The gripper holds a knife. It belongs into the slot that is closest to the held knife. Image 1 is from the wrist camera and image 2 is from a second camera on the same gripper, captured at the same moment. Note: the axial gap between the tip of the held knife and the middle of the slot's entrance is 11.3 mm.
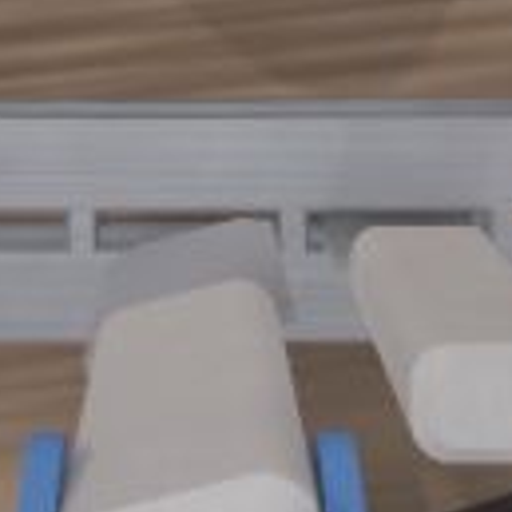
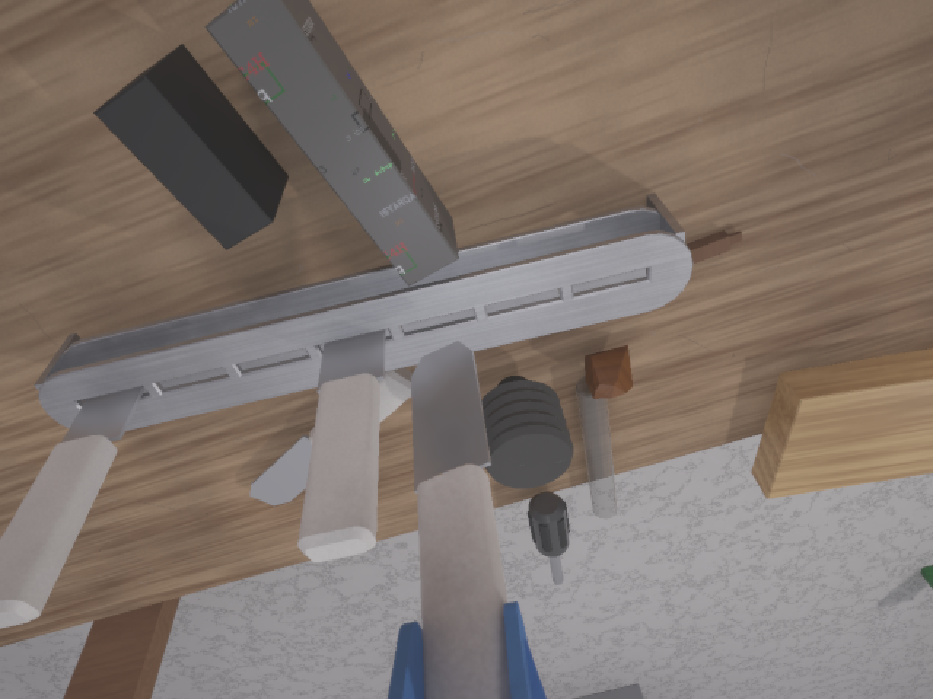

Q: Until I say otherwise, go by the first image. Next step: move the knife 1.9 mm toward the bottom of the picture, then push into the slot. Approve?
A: No. Turn the knife 14° clockwise, as seen from its tail end. Then make that move, and push it straight in.
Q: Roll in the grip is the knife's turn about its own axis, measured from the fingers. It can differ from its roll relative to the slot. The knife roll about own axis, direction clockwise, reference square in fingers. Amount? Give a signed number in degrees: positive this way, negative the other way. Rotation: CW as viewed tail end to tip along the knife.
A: -14
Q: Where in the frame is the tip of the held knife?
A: [190, 233]
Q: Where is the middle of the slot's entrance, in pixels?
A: [187, 231]
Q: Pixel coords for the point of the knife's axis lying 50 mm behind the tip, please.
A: [190, 335]
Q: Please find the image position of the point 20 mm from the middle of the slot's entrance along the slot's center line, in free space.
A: [187, 263]
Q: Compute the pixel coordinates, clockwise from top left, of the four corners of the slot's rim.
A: [97, 213], [277, 213], [277, 248], [97, 248]
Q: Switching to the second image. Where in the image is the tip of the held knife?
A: [440, 349]
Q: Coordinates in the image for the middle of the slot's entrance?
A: [438, 323]
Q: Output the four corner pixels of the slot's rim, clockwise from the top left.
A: [400, 326], [472, 309], [475, 320], [404, 337]
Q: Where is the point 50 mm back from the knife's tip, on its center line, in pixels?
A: [451, 471]
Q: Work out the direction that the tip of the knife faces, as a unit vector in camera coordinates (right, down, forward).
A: [-0.09, -0.64, 0.76]
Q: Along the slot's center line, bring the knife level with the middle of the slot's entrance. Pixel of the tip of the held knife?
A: [438, 328]
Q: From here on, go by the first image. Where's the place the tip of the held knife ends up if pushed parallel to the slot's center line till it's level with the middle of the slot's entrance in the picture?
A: [190, 217]
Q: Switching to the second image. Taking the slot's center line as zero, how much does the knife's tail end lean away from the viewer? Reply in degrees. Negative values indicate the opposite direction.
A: 0
